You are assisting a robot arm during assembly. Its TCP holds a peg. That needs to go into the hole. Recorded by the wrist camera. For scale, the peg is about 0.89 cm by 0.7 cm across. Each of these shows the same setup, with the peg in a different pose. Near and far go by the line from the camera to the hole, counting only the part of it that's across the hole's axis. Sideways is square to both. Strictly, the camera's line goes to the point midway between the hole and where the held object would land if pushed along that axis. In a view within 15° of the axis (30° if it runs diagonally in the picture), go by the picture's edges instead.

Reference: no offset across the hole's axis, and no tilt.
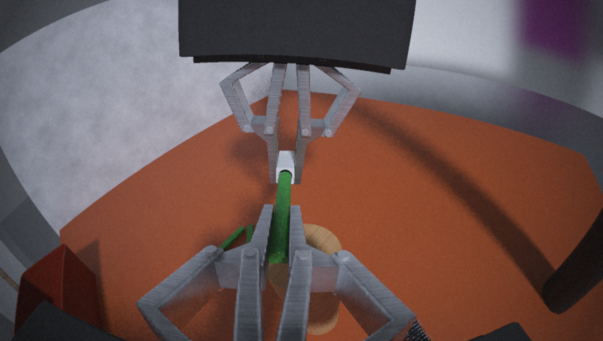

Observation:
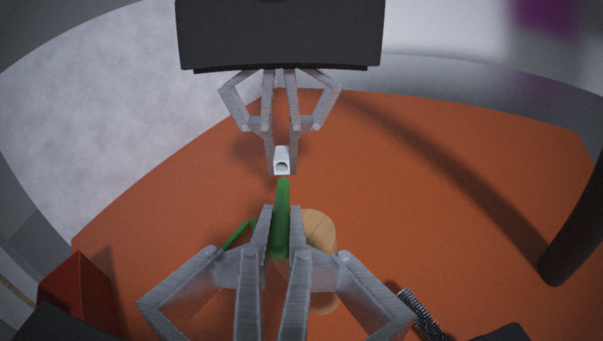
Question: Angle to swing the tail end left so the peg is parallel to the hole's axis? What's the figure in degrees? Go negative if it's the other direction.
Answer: -1
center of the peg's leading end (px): (283, 182)

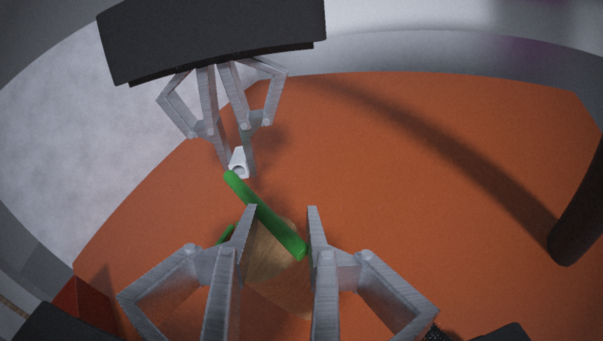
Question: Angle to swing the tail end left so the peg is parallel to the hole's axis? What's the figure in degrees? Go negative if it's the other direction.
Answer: 33
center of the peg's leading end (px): (228, 175)

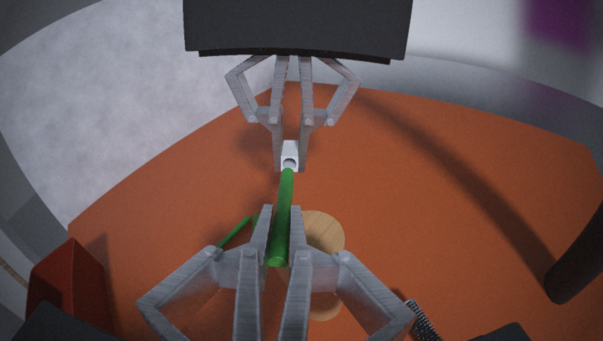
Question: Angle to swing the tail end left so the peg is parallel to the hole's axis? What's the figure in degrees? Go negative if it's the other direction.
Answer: -1
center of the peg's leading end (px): (287, 172)

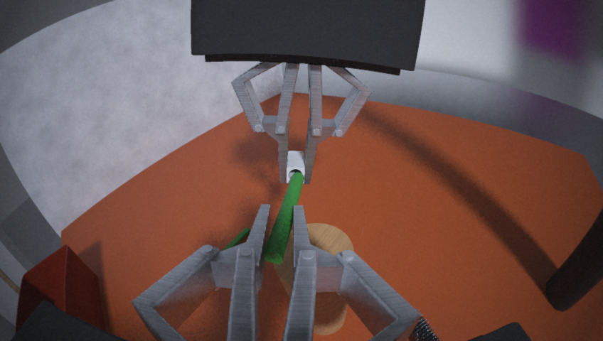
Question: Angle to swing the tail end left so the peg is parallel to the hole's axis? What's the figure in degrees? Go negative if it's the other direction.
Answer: -9
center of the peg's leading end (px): (298, 177)

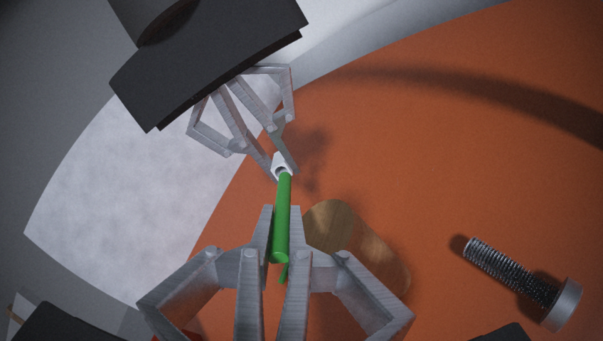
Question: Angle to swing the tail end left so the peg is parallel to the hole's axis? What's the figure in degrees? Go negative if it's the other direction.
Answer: 0
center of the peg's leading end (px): (285, 177)

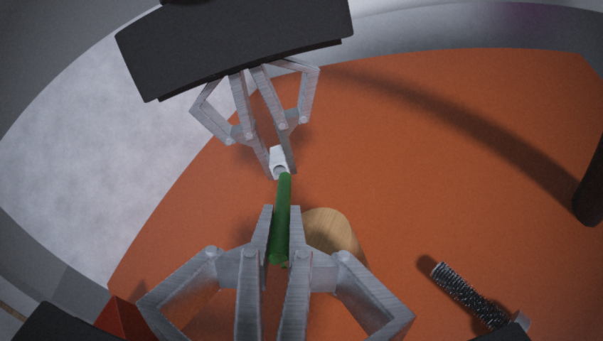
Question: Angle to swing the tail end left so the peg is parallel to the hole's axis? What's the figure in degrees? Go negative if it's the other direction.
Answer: -4
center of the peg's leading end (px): (285, 177)

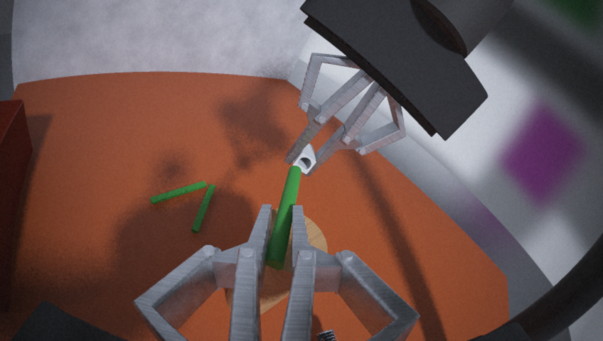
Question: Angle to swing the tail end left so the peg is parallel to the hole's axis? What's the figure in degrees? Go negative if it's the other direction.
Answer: -7
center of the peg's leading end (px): (295, 170)
